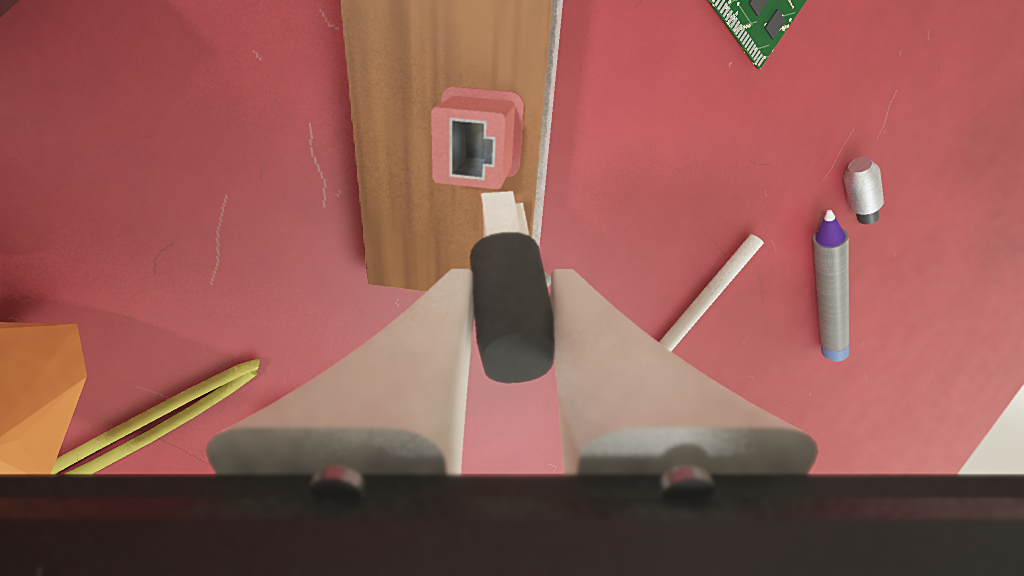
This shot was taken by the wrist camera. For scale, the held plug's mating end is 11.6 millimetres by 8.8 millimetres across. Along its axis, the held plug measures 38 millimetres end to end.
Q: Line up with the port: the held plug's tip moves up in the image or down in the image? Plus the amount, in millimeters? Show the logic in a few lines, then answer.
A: Leading end at [497, 212], port at [467, 149]
Gap along the axis ≈ 10.6 mm
Pushed straight in, it lands at [504, 196]
Its miss has a component of 45.4 px down in the image
Scale that way ≈ 4.2 px/mm
Offset = 45.4 / 4.2 = 10.8 mm
Final answer: up, 10.8 mm

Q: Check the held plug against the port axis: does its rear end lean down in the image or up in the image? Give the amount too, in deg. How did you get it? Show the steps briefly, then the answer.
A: Leading end at [497, 212]
30 mm back along its center line: [513, 321]
If it were straight, that would be at [467, 277]
The difference has a component of 48.3 px down in the image
At about 4.9 px/mm, that's 48.3 / 4.9 = 9.9 mm
Its rear end leans asin(9.9 / 30) = 19° that way, so its leading end points up in the image
Final answer: down, 19°

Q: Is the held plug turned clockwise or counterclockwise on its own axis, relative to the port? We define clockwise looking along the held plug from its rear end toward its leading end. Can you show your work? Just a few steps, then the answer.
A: Across its leading end, its midline runs from [477, 214] to [517, 211]
Matched to the port, that would run from [477, 213] to [517, 212]
So it's rolled about 2° counterclockwise
Final answer: counterclockwise

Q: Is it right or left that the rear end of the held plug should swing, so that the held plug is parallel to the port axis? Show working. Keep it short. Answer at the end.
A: Leading end at [497, 212]
30 mm back along its center line: [513, 321]
If it were straight, that would be at [467, 277]
The difference has a component of 41.8 px right
At about 5.65 px/mm, that's 41.8 / 5.65 = 7.4 mm
Its rear end leans asin(7.4 / 30) = 14° that way, so its leading end points left
Final answer: left

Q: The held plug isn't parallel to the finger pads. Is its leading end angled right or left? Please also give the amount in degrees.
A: left, 7°

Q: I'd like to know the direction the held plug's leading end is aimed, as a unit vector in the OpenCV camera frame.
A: [-0.12, -0.75, 0.65]
